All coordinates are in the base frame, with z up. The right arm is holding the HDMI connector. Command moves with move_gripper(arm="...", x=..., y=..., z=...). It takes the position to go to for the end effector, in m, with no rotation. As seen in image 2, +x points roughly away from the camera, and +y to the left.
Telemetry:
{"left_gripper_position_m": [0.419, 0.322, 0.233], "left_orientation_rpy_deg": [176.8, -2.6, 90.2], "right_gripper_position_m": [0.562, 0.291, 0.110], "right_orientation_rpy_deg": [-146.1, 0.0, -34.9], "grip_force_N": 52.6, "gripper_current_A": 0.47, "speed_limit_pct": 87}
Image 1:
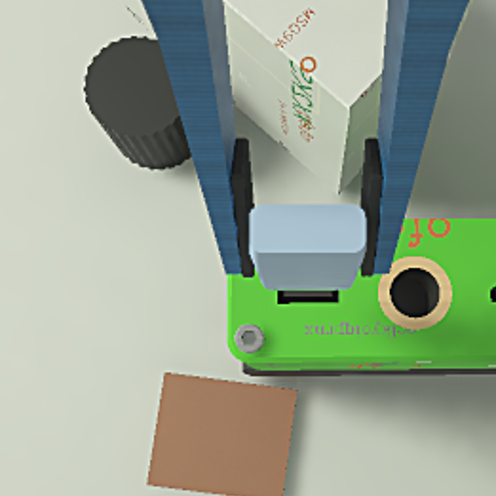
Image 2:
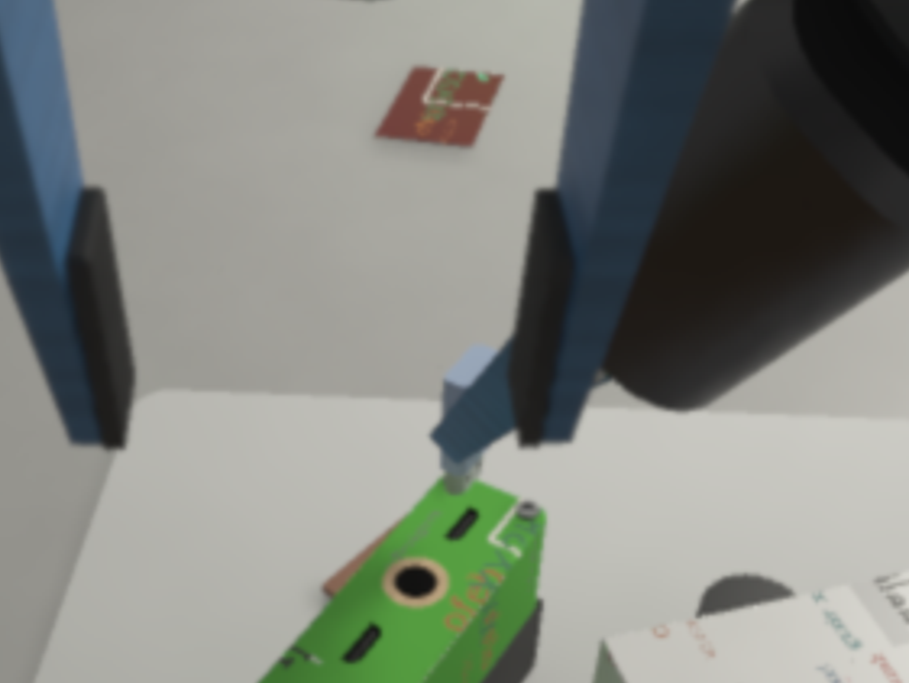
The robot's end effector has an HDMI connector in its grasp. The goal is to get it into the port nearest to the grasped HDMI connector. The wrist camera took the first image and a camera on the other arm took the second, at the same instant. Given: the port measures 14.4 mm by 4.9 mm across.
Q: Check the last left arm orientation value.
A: [176.8, -2.6, 90.2]
